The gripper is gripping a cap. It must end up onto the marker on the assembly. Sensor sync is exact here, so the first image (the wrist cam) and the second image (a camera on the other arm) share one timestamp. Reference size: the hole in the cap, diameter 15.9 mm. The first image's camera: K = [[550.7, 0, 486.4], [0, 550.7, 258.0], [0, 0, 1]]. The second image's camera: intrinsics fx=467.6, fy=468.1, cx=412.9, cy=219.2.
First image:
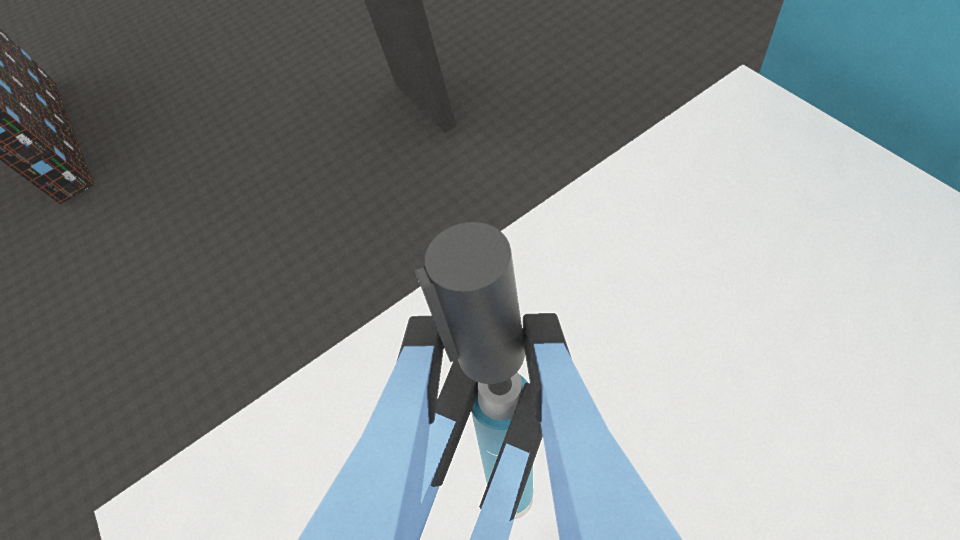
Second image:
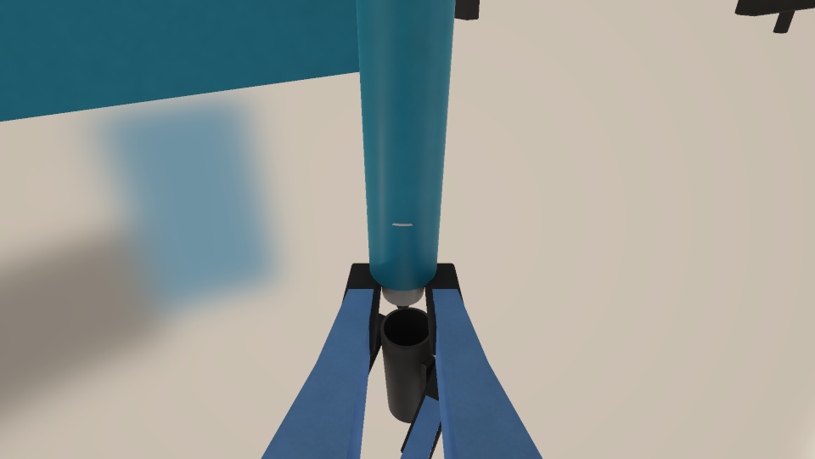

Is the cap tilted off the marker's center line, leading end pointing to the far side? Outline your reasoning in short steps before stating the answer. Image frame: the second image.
Leading end at [407, 326]
30 mm back along its center line: [410, 380]
If it were straight, that would be at [406, 378]
The difference has a component of 2.1 px to the near side
At about 2.37 px/mm, that's 2.1 / 2.37 = 0.9 mm
Its back end leans asin(0.9 / 30) = 2° that way, so its leading end points to the far side
Answer: Yes
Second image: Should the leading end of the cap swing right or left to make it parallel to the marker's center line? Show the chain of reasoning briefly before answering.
Leading end at [407, 326]
30 mm back along its center line: [410, 380]
If it were straight, that would be at [406, 378]
The difference has a component of 4.1 px right
At about 2.67 px/mm, that's 4.1 / 2.67 = 1.5 mm
Its back end leans asin(1.5 / 30) = 3° that way, so its leading end points left
Answer: Right
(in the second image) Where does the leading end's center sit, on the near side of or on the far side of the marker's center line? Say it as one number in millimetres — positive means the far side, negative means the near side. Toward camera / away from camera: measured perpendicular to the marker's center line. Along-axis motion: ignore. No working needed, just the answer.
0.0
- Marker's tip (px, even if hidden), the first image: [498, 373]
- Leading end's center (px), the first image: [491, 353]
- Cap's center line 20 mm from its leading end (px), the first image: [482, 314]
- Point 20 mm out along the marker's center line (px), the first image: [495, 338]
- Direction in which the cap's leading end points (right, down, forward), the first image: [0.12, 0.61, 0.78]
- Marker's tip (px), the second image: [402, 304]
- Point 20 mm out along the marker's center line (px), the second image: [402, 343]
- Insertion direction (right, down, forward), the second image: [0.02, -0.79, -0.62]
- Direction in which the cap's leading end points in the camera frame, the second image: [-0.03, -0.80, -0.59]
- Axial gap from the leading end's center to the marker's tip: 11.1 mm
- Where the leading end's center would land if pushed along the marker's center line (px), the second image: [407, 304]
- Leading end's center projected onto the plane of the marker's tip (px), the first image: [493, 371]
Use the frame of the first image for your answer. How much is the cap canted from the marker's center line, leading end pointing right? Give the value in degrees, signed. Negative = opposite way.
3
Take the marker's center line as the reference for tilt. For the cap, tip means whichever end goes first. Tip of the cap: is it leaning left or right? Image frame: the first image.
Right.
